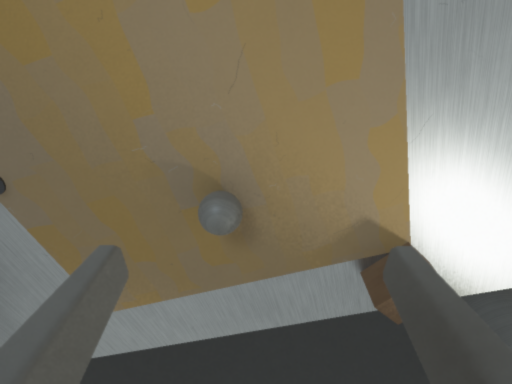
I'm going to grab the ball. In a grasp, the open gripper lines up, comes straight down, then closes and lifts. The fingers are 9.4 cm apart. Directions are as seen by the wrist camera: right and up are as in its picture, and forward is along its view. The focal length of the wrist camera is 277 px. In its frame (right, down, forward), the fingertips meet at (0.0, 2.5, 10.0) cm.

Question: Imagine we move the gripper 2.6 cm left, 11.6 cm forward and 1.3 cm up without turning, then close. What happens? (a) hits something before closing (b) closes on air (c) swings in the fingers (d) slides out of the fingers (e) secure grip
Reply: e

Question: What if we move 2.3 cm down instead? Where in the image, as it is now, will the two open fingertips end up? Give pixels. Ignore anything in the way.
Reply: (124, 325) and (386, 326)

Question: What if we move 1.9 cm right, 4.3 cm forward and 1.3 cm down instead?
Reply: (202, 264) and (384, 265)

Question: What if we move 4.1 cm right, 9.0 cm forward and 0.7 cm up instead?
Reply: (246, 217) and (384, 217)

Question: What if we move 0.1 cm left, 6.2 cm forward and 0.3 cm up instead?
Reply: (173, 229) and (334, 229)
